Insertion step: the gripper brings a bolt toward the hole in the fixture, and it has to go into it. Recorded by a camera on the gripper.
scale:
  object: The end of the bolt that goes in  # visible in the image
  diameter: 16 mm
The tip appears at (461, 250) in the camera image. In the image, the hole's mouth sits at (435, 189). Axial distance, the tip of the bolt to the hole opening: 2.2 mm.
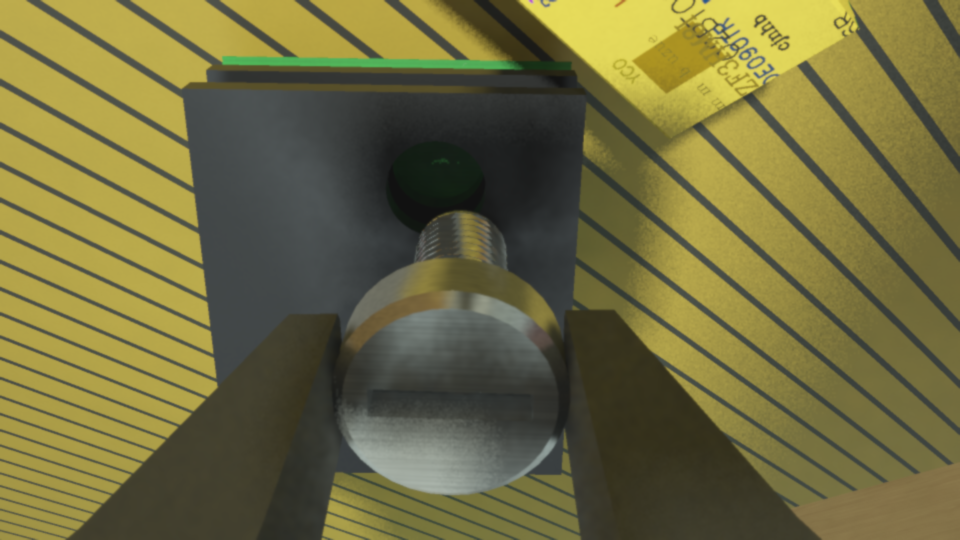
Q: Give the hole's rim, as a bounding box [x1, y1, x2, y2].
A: [386, 141, 485, 235]

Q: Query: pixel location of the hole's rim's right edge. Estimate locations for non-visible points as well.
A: (485, 193)

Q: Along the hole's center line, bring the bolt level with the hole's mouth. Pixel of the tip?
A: (461, 245)

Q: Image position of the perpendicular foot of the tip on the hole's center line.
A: (435, 194)

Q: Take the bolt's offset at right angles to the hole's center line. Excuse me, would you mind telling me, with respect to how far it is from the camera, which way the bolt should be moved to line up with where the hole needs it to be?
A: Nearer the camera

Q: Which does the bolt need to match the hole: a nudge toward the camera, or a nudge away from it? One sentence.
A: It needs a nudge toward the camera.
